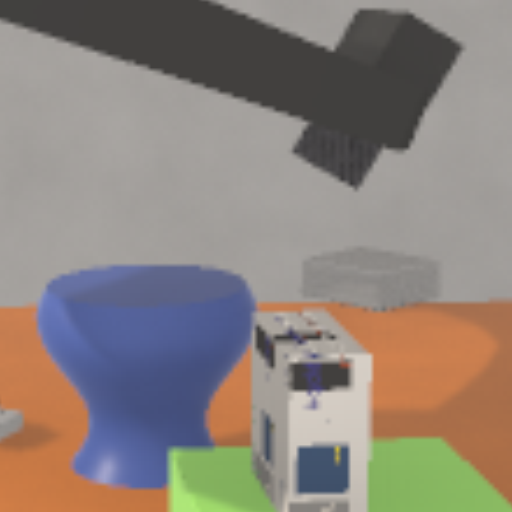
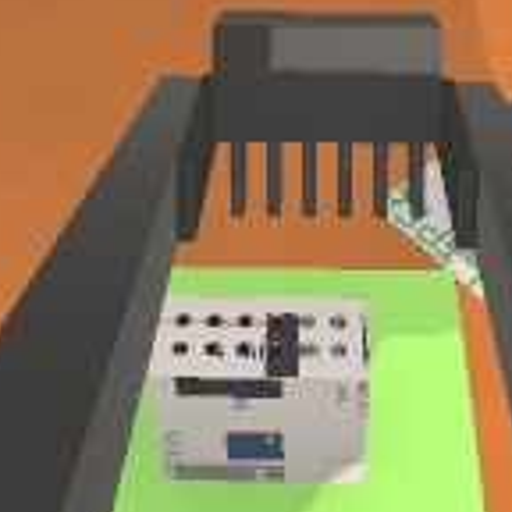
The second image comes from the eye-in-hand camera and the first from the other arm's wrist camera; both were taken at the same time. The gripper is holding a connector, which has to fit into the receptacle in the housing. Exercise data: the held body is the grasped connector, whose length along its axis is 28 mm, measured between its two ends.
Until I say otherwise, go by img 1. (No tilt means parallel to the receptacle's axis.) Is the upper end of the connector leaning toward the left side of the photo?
No
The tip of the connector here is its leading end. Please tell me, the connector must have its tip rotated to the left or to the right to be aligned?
To the right.
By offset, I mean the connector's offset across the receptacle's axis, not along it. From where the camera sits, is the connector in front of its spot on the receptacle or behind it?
in front
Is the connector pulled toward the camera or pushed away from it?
pulled
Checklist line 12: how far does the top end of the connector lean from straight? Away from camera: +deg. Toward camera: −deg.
8.4°
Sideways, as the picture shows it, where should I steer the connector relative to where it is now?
Further left
